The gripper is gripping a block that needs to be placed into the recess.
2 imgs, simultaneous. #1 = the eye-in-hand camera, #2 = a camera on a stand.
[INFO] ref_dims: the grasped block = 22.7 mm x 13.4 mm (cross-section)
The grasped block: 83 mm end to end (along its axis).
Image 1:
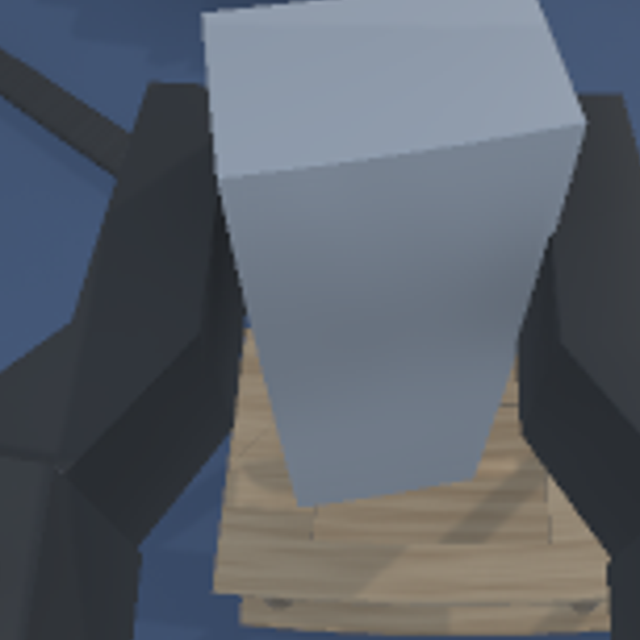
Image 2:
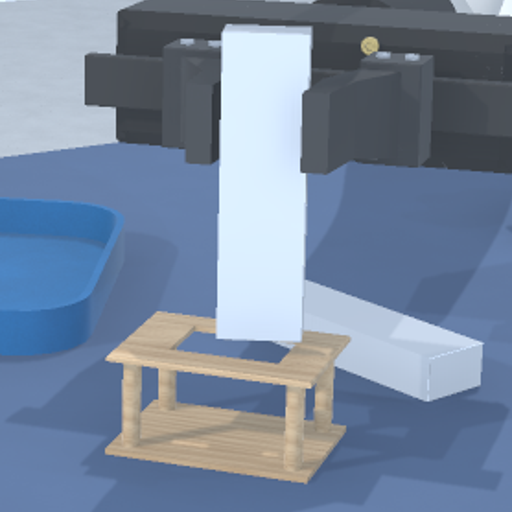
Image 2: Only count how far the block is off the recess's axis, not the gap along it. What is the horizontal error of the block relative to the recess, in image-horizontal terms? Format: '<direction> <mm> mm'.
right 7 mm

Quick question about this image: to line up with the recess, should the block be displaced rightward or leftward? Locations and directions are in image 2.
It should be displaced leftward.

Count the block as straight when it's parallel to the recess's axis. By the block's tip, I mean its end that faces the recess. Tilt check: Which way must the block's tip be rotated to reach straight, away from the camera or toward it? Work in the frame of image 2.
The tip must be rotated 3° away from the camera.

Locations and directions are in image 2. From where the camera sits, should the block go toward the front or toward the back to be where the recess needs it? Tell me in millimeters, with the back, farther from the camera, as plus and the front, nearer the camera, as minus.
+4 mm

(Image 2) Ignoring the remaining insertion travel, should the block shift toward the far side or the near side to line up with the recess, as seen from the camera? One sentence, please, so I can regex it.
It should shift toward the far side.

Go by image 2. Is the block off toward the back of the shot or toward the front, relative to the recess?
Toward the front
